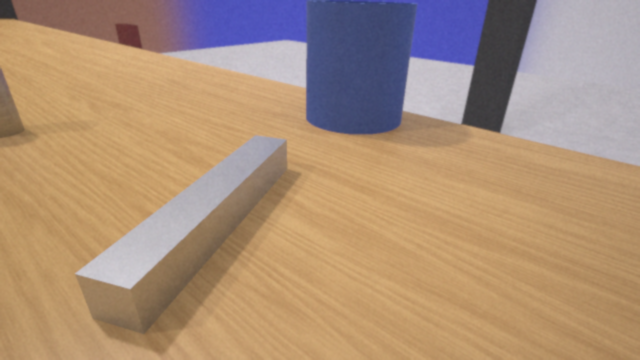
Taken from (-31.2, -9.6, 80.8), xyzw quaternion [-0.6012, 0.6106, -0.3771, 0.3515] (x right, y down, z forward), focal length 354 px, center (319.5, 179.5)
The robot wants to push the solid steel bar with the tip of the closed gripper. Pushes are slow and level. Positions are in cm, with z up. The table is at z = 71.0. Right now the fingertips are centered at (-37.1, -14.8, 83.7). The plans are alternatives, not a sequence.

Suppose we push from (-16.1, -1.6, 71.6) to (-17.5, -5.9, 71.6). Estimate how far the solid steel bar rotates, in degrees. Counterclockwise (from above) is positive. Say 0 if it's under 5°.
20

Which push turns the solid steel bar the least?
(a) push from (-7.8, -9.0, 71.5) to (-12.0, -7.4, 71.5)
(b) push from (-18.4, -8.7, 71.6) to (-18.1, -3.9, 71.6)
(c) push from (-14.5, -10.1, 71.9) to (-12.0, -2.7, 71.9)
(a)

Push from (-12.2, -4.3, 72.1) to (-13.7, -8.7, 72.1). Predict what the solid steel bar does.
It slides, and turns clockwise by about 35° (seen from above).

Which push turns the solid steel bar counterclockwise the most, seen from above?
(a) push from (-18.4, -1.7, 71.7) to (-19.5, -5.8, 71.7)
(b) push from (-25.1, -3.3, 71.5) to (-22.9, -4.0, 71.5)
(a)
